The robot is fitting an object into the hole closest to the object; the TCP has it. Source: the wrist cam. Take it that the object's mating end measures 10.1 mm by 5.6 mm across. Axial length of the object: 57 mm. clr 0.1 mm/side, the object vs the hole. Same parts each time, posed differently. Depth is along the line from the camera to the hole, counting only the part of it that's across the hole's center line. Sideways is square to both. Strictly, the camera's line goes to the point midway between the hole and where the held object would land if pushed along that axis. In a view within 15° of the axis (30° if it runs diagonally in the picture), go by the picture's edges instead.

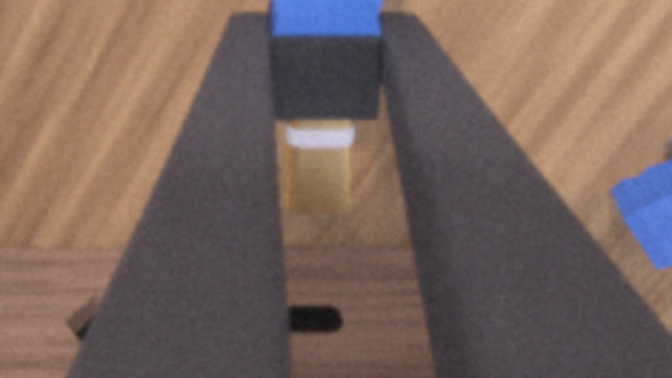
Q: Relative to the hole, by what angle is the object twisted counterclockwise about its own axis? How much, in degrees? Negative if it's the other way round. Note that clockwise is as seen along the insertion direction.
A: 0
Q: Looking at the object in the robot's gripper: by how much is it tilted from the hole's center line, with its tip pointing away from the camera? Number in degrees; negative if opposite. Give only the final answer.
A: 0
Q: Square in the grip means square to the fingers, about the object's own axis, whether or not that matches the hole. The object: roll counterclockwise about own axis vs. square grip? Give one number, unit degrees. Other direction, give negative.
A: 0
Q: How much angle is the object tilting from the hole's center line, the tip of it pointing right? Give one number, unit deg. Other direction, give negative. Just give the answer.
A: 0
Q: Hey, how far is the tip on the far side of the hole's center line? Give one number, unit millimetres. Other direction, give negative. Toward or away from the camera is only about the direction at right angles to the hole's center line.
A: 0.0
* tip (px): [316, 201]
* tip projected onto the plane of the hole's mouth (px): [311, 319]

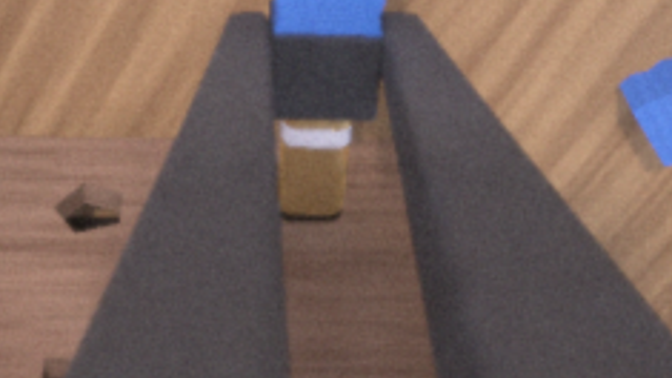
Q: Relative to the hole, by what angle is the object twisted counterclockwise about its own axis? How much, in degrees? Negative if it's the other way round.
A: 0
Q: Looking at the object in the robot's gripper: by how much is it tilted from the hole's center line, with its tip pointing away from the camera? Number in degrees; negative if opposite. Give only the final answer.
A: -2
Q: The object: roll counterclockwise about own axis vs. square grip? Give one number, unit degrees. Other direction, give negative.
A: 0
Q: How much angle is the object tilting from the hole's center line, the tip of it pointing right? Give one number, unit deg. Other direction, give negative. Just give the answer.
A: -1
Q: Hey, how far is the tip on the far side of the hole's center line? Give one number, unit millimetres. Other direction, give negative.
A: -3.0
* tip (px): [309, 202]
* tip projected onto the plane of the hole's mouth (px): [308, 222]

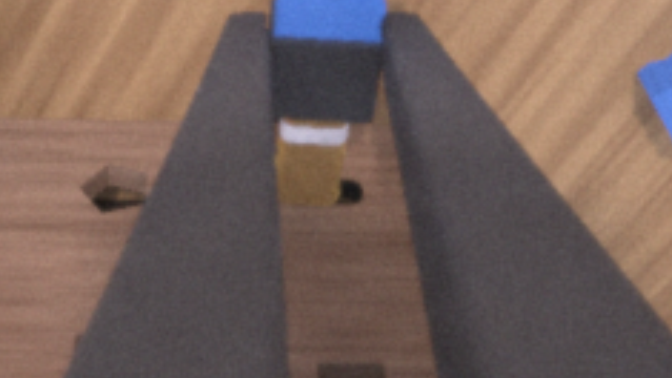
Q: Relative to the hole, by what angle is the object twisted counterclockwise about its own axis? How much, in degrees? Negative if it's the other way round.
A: -2
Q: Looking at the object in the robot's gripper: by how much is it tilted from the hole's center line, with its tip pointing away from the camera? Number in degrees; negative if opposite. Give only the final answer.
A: 2
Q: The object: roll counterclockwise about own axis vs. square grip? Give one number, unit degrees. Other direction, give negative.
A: -2
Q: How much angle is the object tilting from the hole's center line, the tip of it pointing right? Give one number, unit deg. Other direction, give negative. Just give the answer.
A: -2
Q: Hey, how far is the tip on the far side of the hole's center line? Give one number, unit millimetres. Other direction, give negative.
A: -4.2
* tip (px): [305, 192]
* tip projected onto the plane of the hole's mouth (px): [304, 207]

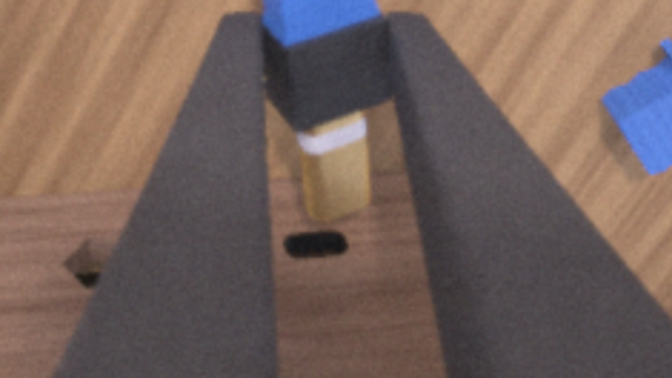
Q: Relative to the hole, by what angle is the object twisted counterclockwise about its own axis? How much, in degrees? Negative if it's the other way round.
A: 17
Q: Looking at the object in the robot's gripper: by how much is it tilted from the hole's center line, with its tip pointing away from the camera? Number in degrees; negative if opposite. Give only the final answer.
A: 0
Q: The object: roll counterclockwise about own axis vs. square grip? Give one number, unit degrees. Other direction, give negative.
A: 22
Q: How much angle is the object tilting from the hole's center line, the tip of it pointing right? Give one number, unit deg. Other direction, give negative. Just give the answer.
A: 7
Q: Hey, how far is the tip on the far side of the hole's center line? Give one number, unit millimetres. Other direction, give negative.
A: -2.7
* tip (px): [338, 204]
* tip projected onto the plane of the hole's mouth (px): [335, 258]

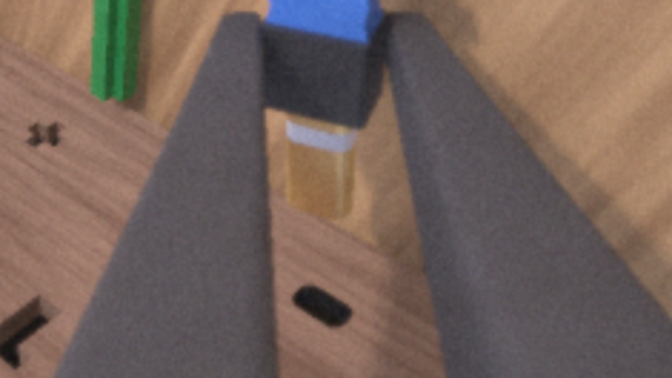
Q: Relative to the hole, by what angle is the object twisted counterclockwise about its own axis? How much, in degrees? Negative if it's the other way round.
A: 18
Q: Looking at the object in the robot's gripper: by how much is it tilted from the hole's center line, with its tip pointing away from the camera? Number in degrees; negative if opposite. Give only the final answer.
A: -1
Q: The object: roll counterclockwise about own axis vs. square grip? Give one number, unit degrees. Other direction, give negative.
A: -23
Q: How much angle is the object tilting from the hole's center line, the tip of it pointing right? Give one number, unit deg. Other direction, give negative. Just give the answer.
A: 1
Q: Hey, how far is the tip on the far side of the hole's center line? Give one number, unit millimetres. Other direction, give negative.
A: -1.3
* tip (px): [319, 203]
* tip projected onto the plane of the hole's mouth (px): [314, 311]

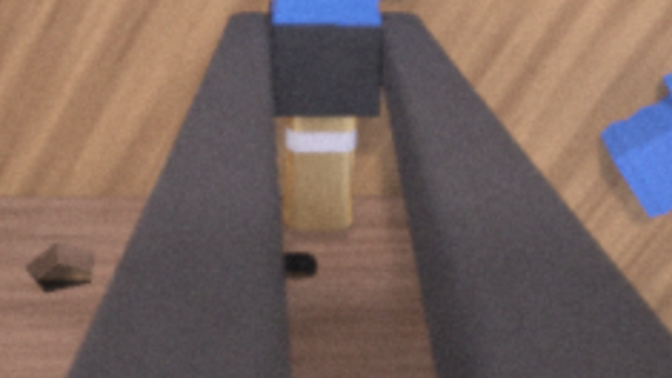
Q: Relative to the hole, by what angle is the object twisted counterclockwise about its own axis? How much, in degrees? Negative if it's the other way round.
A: 0
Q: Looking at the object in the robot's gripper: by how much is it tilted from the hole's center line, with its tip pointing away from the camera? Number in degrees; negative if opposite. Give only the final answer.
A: -8
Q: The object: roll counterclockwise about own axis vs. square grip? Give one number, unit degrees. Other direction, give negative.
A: 0
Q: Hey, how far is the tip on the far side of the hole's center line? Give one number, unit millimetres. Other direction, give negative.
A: -1.9
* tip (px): [317, 220]
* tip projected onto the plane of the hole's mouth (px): [315, 275]

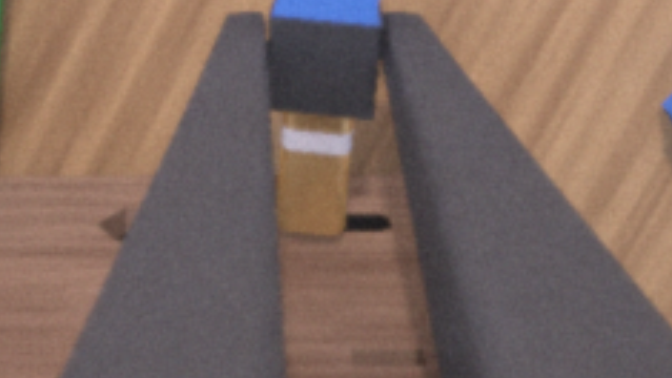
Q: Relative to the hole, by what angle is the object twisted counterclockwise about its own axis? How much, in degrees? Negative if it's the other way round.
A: -8
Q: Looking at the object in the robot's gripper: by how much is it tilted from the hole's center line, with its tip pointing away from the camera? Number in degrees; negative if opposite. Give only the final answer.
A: 1
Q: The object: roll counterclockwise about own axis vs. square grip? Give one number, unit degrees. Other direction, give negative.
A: -8
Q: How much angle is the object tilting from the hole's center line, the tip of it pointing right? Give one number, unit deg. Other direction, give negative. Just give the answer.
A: -3
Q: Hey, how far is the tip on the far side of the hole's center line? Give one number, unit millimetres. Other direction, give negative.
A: -6.6
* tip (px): [310, 224]
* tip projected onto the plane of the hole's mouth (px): [309, 242]

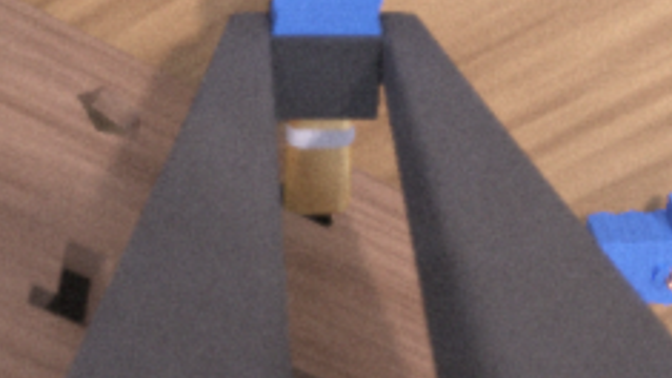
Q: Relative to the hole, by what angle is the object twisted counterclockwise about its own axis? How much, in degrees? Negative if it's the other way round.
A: 1
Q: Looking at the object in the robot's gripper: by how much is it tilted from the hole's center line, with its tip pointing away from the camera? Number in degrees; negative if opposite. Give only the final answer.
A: 16
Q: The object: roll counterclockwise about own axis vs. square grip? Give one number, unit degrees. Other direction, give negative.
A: 0
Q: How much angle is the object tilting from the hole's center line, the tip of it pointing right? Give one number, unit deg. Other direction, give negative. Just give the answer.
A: 27
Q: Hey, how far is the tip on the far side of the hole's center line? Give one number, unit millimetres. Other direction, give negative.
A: -1.3
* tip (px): [316, 201]
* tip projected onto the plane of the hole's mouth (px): [307, 213]
